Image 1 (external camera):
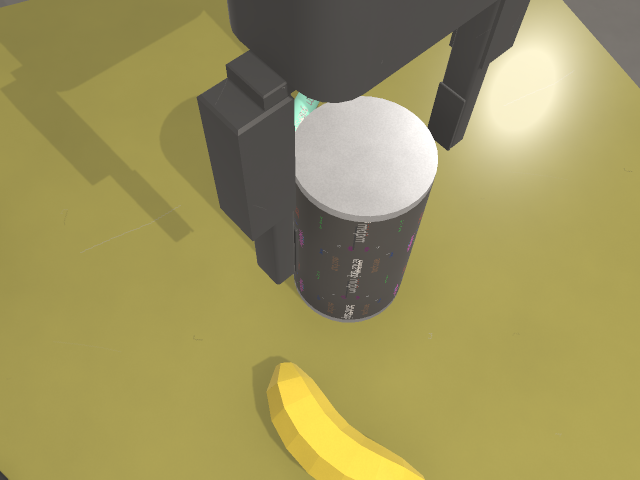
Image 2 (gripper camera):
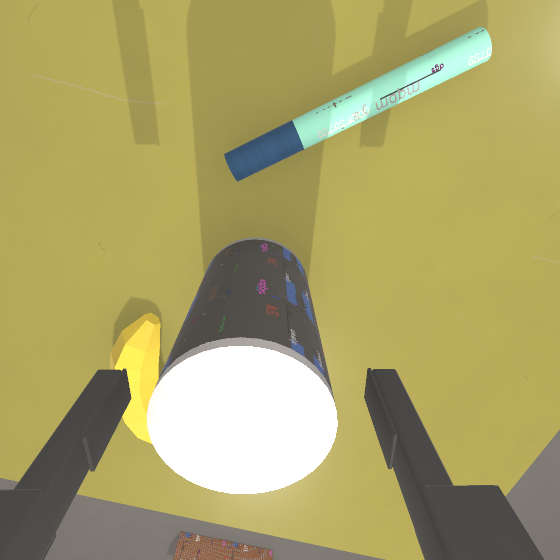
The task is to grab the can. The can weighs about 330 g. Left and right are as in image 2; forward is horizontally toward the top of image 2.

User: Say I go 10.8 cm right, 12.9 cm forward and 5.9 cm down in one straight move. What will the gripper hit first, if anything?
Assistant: The can
